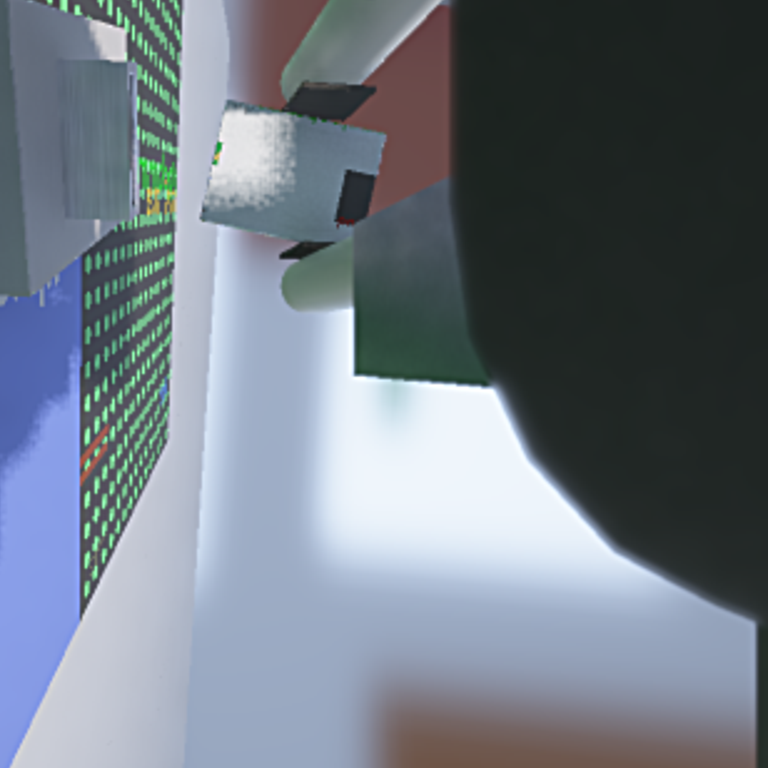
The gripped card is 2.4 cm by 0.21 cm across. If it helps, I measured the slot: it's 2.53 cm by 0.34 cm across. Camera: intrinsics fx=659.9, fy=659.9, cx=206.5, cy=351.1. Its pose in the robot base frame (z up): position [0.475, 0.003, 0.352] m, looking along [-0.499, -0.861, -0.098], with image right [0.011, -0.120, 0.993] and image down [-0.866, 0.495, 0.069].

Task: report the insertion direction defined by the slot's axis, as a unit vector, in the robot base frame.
[0.00, 0.00, -1.00]
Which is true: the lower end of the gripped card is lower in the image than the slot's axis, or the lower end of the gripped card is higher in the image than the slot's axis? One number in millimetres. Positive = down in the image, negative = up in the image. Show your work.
Leading end at (213, 160), slot at (133, 143)
Gap along the axis ≈ 16.6 mm
Pushed straight in, it lands at (130, 157)
Its miss has a component of 14.2 px down in the image
Scale that way ≈ 5.19 px/mm
Offset = 14.2 / 5.19 = 2.7 mm
Answer: 2.7
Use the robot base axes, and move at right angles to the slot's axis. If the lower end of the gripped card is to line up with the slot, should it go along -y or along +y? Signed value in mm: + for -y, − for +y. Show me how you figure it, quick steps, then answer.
Move down in the image ≈ -2.7 mm, along [-0.97, 0.23, 0.00]
Move farther from the camera ≈ 2.4 mm, along [-0.23, -0.97, 0.00]
y: -2.7 × 0.23 + 2.4 × -0.97 = -2.9 mm
Answer: 2.9
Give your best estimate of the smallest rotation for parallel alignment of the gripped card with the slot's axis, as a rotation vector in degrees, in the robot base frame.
[1, 10, 0]
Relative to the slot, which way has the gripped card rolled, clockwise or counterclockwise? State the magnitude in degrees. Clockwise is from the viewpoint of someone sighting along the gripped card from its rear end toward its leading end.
clockwise, 22°
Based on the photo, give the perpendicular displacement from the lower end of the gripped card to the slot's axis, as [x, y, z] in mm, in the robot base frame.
[2.1, -2.9, 0.0]
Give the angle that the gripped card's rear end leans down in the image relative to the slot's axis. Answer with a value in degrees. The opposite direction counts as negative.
10
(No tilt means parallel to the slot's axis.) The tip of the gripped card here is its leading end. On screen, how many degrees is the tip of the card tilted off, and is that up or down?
10°, up
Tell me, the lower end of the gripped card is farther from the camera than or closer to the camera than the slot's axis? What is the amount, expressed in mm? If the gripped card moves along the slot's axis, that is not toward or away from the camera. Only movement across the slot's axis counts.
Hard to tell from this view: somewhere between 9.0 mm closer and 1.0 mm farther. I'd look again from closer, or from another side.
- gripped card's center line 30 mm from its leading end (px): (361, 193)
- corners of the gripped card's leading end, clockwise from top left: (226, 98), (226, 102), (200, 220), (199, 218)
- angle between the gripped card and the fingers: 80°
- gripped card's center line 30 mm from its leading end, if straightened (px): (367, 166)
